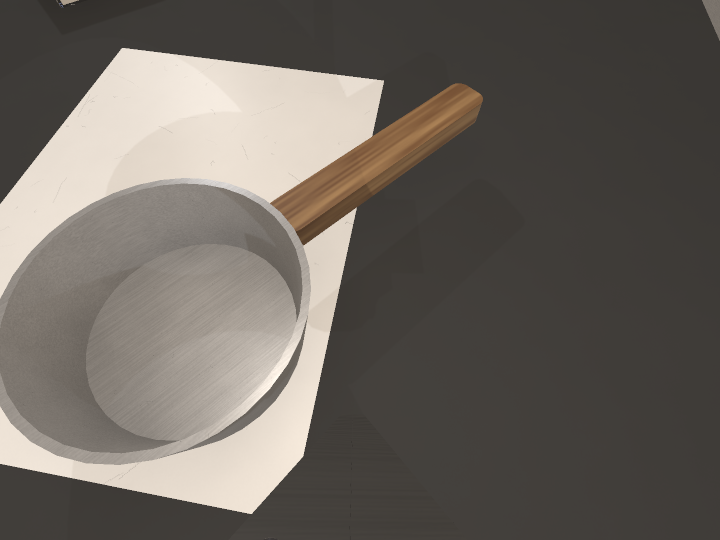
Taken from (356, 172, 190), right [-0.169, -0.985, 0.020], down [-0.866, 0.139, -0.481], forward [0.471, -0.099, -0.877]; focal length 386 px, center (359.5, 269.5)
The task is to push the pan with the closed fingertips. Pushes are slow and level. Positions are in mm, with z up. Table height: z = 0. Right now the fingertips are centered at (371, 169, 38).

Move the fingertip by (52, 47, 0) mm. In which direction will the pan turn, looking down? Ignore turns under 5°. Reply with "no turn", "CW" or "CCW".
no turn

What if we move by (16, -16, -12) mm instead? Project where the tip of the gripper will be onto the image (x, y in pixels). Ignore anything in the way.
(384, 387)

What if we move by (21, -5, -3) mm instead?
(357, 374)
